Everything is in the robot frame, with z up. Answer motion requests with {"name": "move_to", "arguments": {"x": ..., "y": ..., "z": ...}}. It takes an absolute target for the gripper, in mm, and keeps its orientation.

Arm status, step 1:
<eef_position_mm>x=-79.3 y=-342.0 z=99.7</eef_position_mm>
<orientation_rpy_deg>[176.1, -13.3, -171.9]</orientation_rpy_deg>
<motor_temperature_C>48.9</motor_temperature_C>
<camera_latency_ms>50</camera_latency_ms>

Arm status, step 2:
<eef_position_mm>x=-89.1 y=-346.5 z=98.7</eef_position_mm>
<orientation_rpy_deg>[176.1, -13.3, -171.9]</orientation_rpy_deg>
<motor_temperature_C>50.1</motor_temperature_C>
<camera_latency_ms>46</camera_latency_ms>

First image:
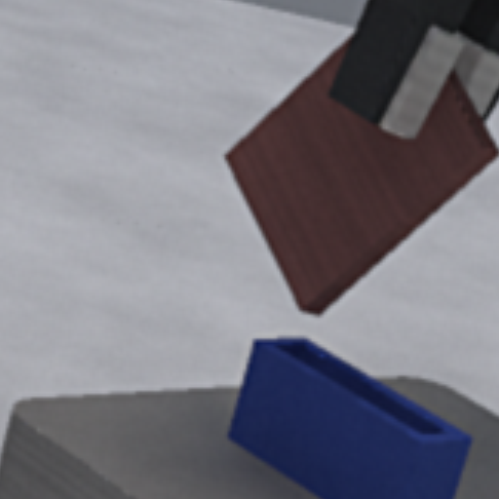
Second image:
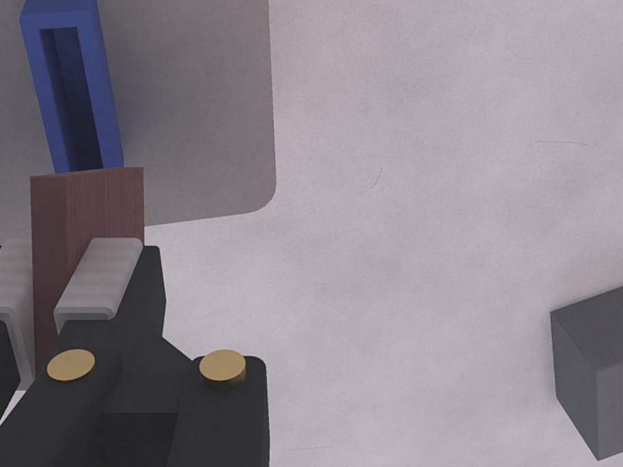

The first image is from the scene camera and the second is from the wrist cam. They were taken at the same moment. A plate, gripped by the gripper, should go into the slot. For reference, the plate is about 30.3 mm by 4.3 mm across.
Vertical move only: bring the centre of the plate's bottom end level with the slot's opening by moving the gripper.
{"name": "move_to", "arguments": {"x": -89.1, "y": -346.5, "z": 82.4}}
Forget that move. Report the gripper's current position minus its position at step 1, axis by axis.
x=-9.8 y=-4.5 z=-1.0
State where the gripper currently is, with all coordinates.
x=-89.1 y=-346.5 z=98.7
